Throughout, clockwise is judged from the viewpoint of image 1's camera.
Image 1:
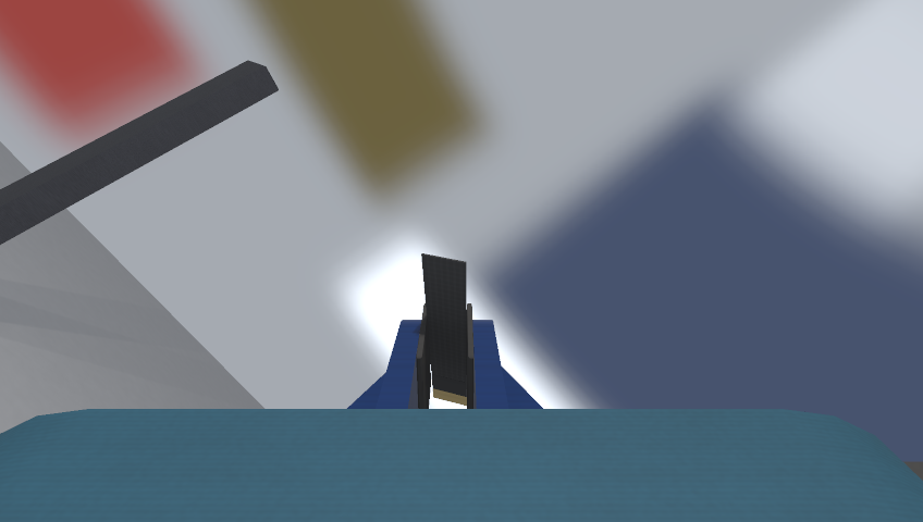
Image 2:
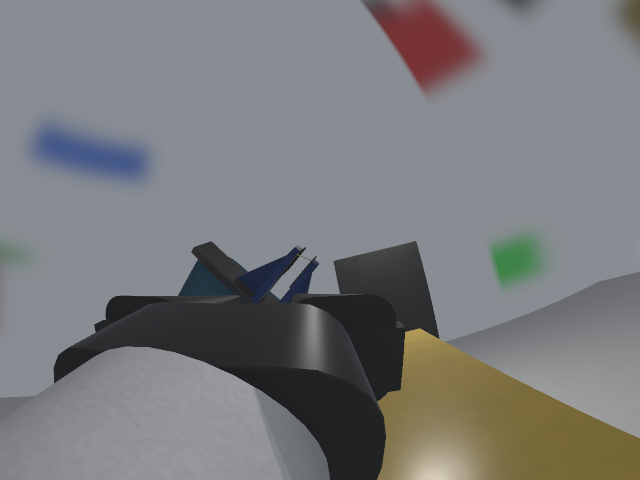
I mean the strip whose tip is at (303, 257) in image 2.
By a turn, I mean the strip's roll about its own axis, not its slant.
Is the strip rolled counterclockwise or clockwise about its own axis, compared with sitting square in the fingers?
clockwise
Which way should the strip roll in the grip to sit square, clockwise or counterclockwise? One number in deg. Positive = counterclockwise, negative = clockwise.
17
